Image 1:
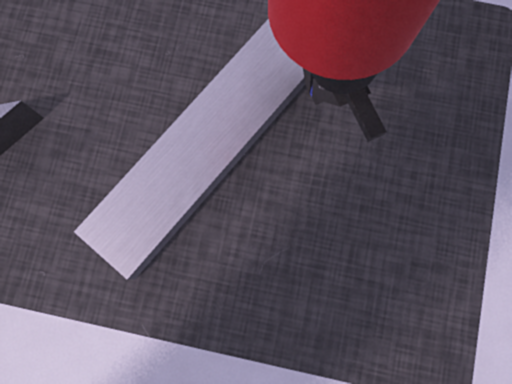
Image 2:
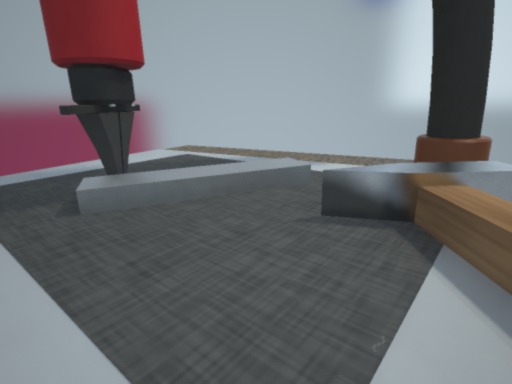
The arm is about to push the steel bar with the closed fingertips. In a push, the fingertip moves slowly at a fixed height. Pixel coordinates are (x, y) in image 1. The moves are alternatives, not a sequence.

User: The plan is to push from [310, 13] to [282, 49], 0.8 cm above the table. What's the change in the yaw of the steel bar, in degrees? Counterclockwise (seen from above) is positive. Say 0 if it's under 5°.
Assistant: 0

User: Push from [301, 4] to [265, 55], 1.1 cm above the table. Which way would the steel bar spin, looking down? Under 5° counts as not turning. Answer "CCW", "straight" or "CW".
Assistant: straight

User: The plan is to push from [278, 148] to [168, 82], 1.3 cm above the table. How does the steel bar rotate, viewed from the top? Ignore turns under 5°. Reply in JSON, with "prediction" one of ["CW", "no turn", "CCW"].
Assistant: {"prediction": "CCW"}

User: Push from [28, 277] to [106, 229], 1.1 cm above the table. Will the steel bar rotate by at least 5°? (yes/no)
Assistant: no

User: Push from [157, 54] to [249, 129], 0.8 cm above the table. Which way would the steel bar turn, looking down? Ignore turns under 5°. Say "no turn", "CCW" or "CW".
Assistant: CW
